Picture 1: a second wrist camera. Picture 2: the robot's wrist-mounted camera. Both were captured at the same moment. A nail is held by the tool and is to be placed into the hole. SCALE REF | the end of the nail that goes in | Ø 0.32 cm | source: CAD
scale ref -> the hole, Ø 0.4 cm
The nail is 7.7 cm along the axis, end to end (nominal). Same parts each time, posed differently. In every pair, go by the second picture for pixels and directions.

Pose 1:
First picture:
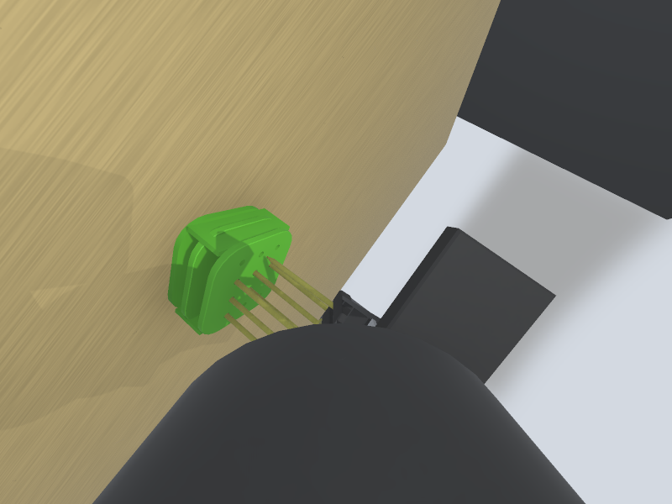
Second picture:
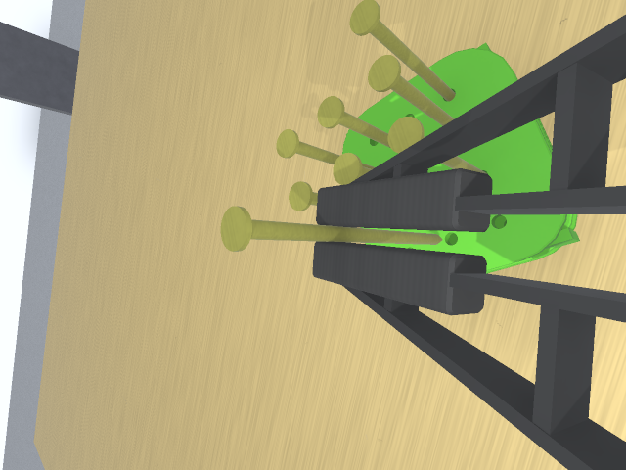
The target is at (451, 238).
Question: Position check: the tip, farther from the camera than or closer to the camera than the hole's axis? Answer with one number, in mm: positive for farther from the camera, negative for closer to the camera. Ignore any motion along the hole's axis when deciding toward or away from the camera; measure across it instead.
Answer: 2
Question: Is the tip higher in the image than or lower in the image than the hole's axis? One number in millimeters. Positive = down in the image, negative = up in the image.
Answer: 0

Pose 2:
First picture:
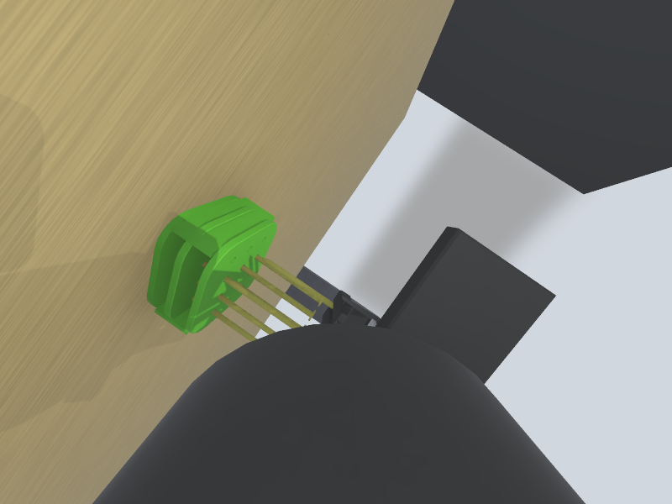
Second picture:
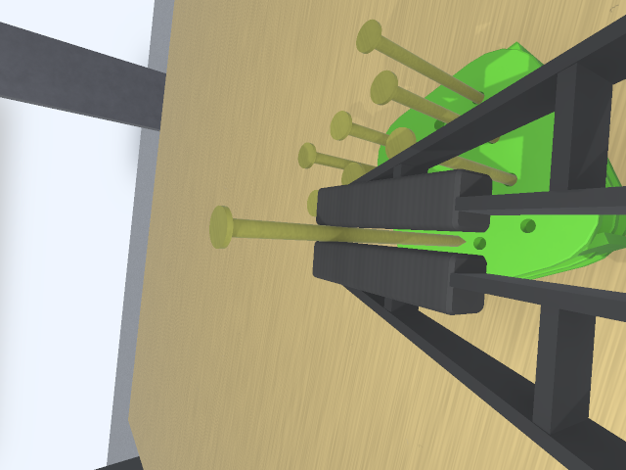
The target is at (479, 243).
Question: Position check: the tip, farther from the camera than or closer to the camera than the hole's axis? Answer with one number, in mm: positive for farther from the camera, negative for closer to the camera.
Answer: 0
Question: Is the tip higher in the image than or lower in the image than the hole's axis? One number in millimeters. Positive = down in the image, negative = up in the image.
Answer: 0

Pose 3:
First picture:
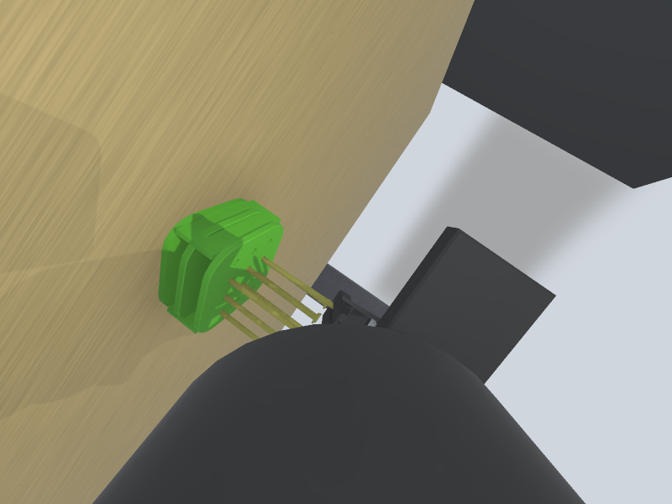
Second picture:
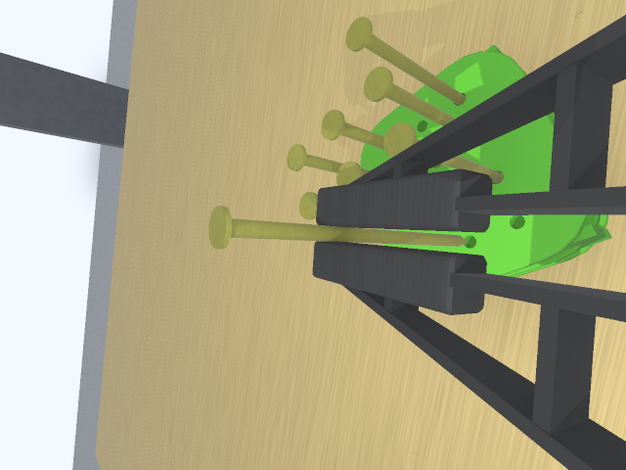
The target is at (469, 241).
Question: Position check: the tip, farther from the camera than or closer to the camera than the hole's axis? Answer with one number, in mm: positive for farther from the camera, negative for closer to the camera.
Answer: -2

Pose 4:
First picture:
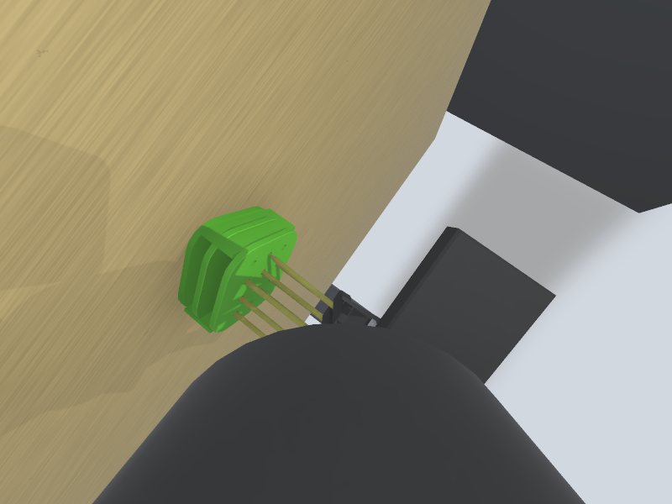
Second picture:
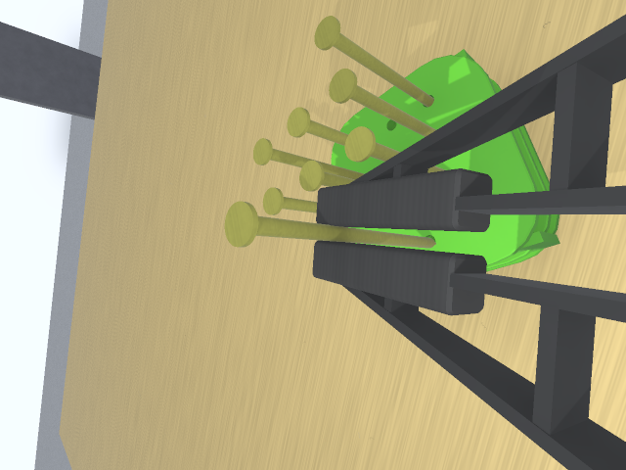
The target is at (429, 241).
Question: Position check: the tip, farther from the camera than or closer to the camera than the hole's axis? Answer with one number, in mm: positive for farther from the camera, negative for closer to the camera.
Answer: -2
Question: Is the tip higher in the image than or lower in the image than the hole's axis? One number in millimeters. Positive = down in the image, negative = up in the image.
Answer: 1

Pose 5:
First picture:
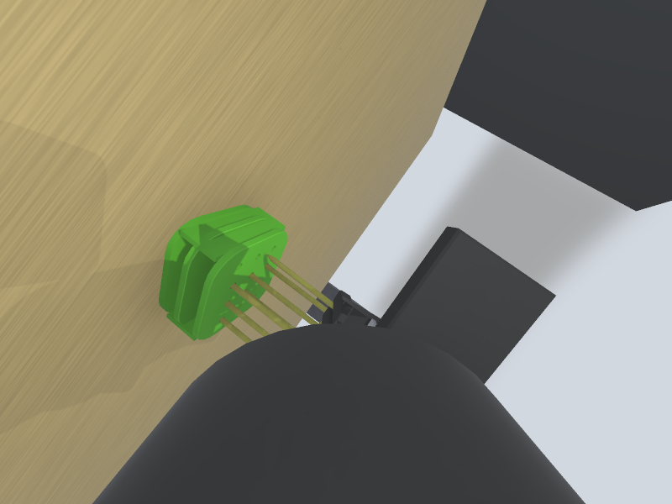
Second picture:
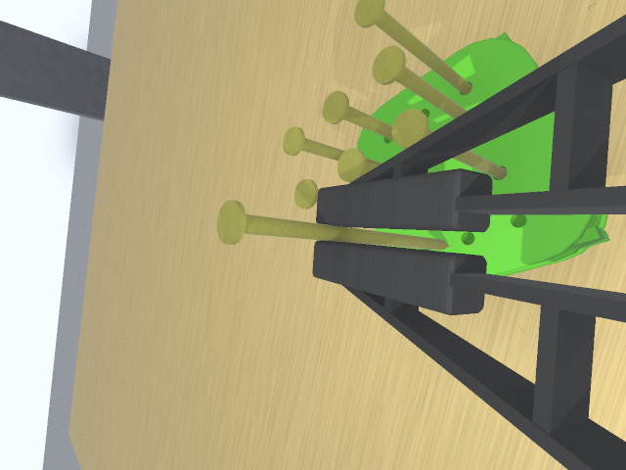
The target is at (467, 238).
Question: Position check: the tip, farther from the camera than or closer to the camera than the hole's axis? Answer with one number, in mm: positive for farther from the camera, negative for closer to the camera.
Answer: 5
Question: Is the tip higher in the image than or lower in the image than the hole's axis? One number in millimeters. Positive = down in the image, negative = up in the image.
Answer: 3
